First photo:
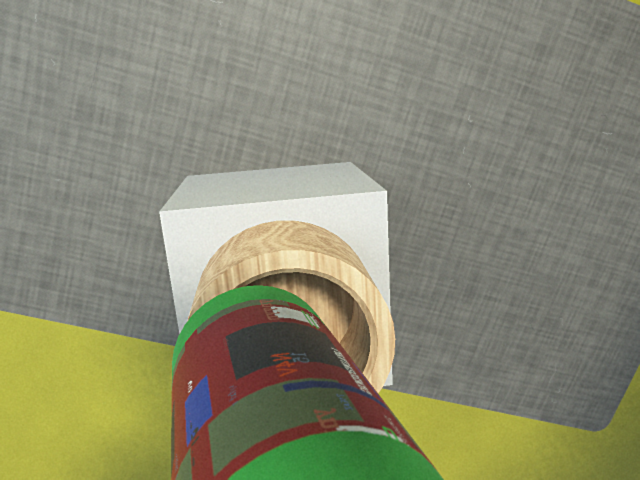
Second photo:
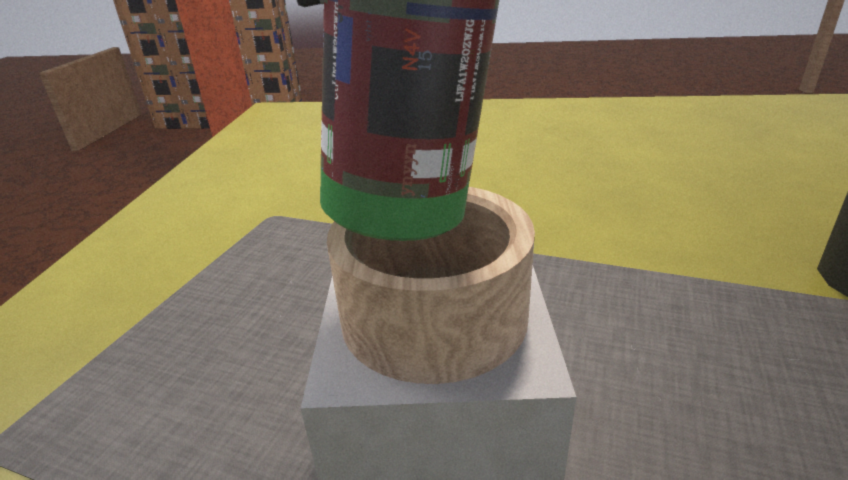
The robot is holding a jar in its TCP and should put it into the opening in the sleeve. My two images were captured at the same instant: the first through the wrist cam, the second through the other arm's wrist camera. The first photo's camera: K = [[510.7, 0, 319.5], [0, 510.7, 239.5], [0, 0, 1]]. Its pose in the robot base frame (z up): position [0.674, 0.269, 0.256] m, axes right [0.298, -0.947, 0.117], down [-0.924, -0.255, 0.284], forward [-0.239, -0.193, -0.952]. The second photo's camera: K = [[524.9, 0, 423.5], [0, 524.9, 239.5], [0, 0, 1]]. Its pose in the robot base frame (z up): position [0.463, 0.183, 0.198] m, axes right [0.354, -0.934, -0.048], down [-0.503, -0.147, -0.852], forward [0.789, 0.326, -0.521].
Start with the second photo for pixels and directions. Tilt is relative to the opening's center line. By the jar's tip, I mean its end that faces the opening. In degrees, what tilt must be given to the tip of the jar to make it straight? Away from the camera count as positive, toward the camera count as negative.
+3°
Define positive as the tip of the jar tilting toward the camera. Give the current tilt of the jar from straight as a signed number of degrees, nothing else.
3
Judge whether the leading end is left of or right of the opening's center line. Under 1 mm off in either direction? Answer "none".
left
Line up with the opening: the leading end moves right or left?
right
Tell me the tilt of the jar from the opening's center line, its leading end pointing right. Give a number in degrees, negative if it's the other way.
-9
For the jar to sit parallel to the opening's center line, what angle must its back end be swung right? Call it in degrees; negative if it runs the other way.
-9
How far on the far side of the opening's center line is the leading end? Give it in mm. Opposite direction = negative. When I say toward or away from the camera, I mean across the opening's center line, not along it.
3
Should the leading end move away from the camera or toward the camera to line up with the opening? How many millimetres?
toward, 3 mm
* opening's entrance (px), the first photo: (291, 351)
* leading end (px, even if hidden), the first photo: (252, 357)
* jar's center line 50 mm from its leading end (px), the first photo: (287, 460)
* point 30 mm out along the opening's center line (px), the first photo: (298, 408)
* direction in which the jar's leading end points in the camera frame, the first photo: [-0.27, -0.21, 0.94]
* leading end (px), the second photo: (392, 209)
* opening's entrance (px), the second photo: (430, 228)
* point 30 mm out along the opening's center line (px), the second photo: (425, 141)
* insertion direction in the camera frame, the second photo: [0.05, 0.85, 0.52]
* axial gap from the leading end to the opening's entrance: 6 mm
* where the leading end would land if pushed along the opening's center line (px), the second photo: (394, 225)
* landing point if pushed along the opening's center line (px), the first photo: (252, 347)
